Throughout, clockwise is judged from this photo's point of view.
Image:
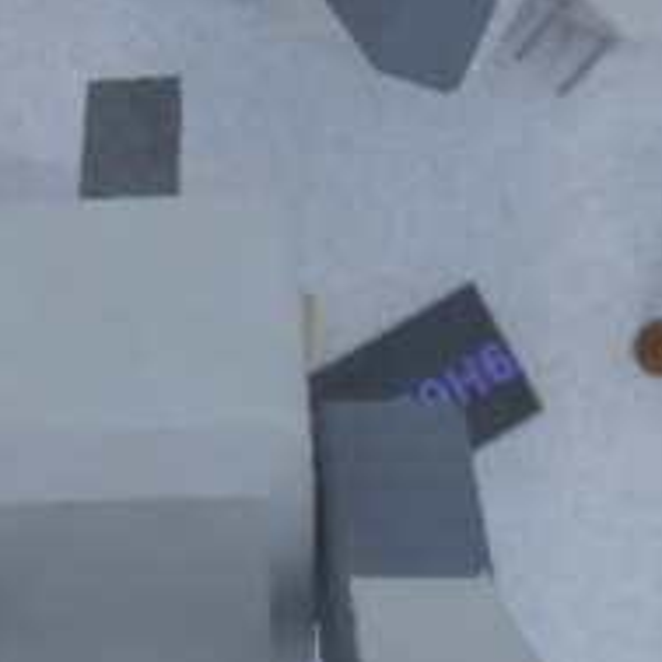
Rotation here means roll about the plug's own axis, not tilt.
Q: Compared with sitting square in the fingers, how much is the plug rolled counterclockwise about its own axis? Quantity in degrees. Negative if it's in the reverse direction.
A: 5
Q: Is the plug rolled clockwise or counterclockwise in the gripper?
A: Counterclockwise
